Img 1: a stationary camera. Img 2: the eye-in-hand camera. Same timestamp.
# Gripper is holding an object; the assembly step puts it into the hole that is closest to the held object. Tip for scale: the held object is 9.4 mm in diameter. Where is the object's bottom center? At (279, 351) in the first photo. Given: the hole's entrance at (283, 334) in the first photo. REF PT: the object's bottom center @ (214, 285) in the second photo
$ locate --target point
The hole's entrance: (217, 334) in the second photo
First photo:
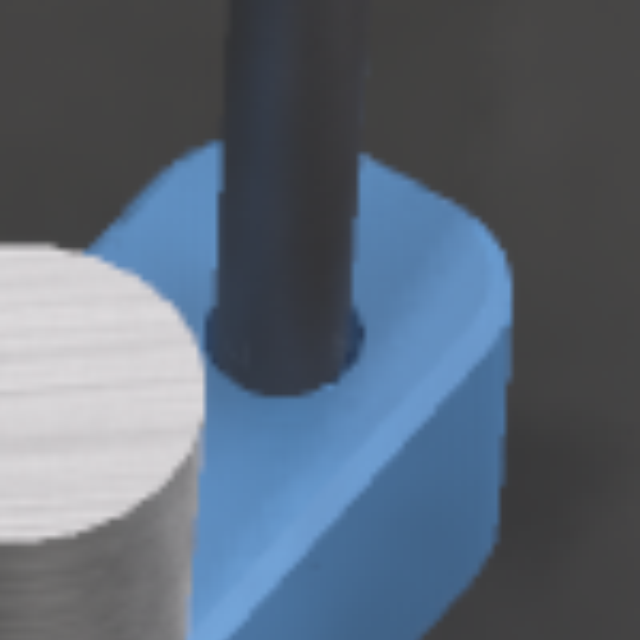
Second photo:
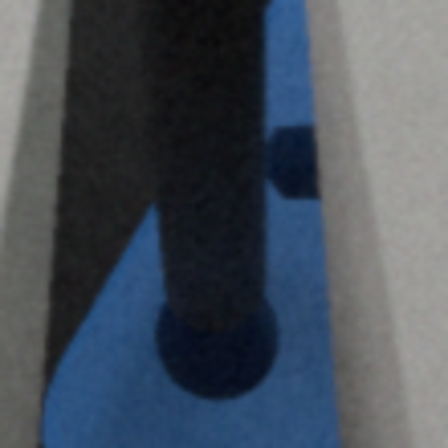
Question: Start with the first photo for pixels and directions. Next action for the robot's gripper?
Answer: Tilt the object's top 3 degrees away from the camera, pivoting on its bottom. Shift the object 3.4 mm away from the camera. Then slide it straight in.
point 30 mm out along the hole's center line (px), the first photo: (288, 45)
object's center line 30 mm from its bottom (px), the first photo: (294, 78)
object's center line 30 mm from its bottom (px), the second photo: (204, 80)
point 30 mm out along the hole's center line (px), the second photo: (219, 152)
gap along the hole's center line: 2.2 mm
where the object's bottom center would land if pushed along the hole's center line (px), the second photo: (214, 296)
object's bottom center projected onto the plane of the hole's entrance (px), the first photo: (279, 371)
